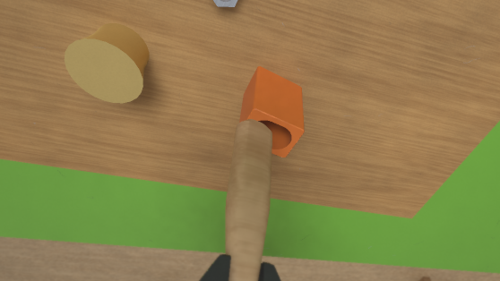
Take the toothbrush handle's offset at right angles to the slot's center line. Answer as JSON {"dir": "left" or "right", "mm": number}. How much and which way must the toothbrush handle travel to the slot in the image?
{"dir": "right", "mm": 7.4}
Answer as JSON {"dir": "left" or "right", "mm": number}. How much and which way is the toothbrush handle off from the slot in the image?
{"dir": "left", "mm": 7.4}
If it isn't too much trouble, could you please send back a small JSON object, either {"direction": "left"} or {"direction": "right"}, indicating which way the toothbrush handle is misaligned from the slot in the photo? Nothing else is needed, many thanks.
{"direction": "left"}
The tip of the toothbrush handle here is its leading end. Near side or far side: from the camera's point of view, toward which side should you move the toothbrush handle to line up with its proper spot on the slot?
Far side
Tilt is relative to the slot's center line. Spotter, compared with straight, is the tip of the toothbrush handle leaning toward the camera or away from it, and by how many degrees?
Toward the camera, 4.6°
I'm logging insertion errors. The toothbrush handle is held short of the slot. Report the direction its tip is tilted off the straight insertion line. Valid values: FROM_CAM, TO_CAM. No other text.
TO_CAM
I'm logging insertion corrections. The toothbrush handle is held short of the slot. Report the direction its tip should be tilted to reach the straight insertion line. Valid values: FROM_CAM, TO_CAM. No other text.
FROM_CAM
